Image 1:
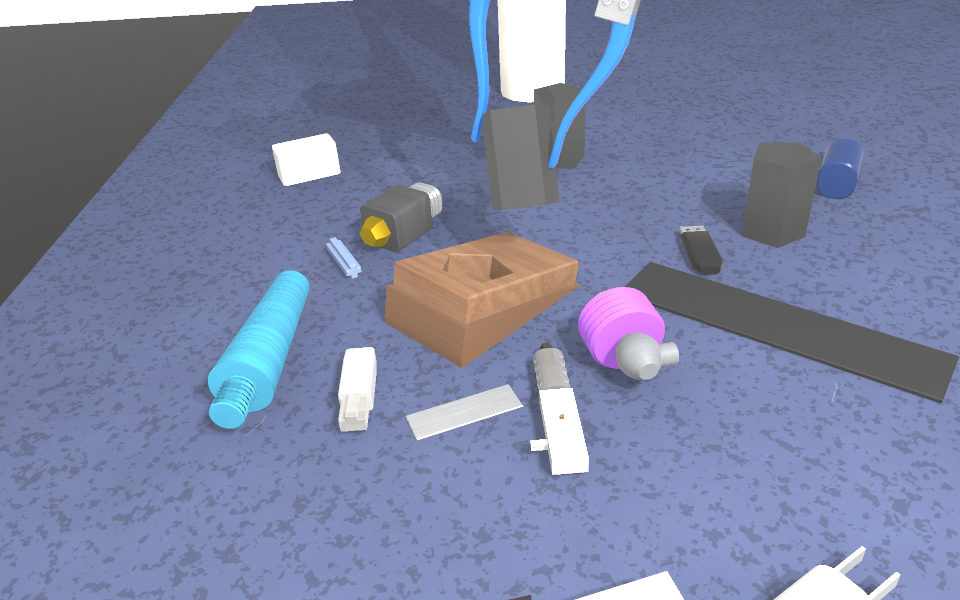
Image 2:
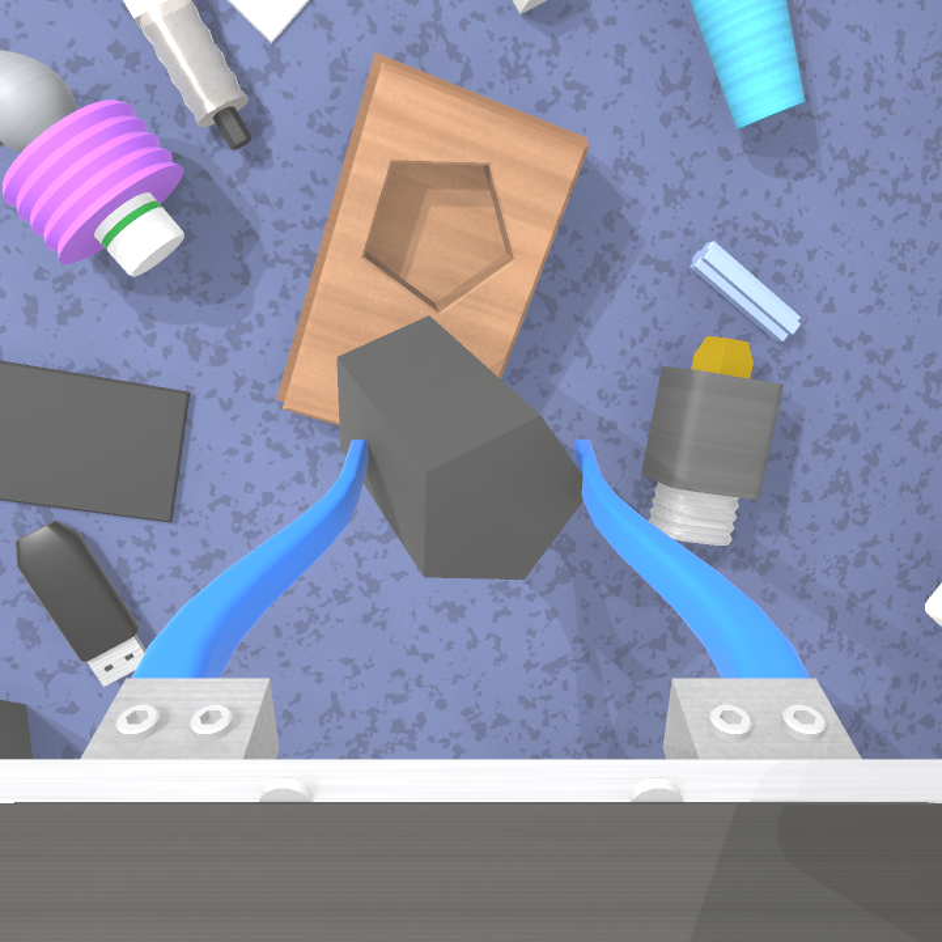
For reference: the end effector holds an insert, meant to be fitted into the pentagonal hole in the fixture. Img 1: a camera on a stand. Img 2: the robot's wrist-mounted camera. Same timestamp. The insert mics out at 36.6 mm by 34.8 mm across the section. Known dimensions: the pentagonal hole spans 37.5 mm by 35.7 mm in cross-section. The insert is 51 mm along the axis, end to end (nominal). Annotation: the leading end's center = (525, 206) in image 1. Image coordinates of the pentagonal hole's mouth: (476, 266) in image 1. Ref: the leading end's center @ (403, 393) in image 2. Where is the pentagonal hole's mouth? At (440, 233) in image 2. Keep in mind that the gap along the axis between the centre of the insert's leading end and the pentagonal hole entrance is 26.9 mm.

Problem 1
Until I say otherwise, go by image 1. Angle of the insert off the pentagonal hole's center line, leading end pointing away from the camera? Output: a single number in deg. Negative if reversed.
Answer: -15
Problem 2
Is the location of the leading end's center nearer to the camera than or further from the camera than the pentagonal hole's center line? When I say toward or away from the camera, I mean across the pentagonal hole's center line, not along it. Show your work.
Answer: Leading end at (525, 206), pentagonal hole at (476, 266)
Gap along the axis ≈ 26.9 mm
Pushed straight in, it lands at (518, 252)
Its miss has a component of 18.6 px further from the camera
Scale that way ≈ 0.69 px/mm
Offset = 18.6 / 0.69 = 27.0 mm
Final answer: Further
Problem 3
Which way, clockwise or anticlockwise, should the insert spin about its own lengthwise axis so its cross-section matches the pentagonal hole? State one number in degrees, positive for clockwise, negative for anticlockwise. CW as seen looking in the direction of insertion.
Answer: +20
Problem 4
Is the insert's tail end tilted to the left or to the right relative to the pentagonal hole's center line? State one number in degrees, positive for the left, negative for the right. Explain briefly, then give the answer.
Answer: Leading end at (525, 206)
50 mm back along its center line: (514, 110)
If it were straight, that would be at (538, 112)
The difference has a component of 23.9 px to the left
At about 1.94 px/mm, that's 23.9 / 1.94 = 12.3 mm
Its tail end leans asin(12.3 / 50) = 14° that way, so its leading end points to the right
Final answer: +14
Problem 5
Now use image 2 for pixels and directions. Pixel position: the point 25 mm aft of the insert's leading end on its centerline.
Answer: (447, 444)
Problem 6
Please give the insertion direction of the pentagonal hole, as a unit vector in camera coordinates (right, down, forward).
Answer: [-0.11, -0.38, 0.92]
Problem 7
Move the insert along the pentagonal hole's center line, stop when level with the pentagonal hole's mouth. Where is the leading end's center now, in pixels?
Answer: (399, 362)
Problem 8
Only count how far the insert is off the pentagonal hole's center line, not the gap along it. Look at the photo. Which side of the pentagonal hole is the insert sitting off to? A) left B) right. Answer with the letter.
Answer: A
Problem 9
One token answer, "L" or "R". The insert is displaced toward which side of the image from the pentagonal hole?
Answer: L
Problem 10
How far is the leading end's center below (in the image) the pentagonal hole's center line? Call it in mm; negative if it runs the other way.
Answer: +32.5
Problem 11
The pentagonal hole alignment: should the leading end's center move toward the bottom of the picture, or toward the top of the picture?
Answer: Up
